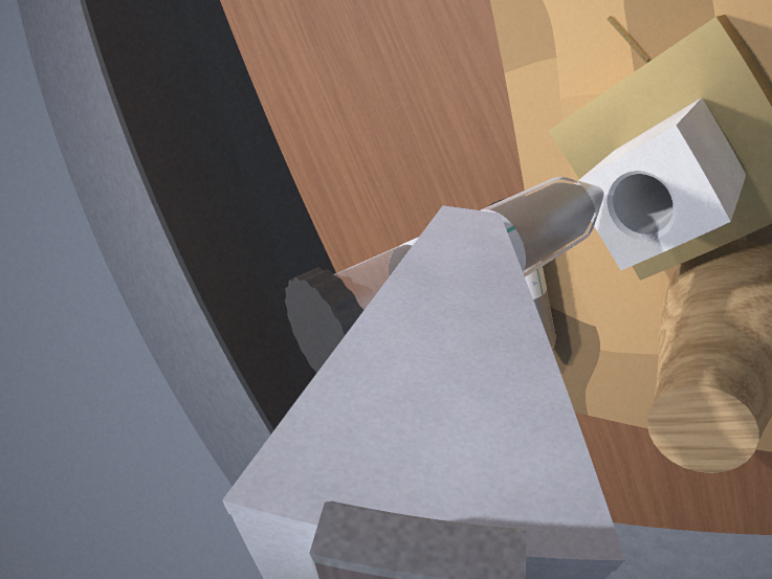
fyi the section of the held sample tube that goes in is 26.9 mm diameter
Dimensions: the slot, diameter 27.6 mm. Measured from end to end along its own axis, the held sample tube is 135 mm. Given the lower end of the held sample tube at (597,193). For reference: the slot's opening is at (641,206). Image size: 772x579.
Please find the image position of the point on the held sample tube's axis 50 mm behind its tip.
(525,231)
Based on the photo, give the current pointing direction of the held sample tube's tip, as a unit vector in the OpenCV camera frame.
[0.73, -0.32, 0.61]
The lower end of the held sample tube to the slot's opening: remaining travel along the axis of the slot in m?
0.0080 m
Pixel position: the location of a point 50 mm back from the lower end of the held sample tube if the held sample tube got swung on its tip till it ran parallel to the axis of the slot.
(545,242)
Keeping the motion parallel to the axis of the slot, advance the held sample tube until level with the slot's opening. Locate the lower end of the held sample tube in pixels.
(603,187)
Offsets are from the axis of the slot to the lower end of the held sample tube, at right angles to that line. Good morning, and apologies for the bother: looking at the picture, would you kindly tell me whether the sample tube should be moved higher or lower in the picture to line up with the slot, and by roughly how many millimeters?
Lower, by 3.5 mm
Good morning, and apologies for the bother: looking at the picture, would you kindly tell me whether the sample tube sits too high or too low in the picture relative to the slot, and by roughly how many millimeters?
Too high, by 3.5 mm
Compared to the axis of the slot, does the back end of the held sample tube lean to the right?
no
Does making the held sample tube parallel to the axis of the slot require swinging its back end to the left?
no
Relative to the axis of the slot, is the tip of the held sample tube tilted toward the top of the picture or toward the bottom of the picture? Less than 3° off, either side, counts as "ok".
ok
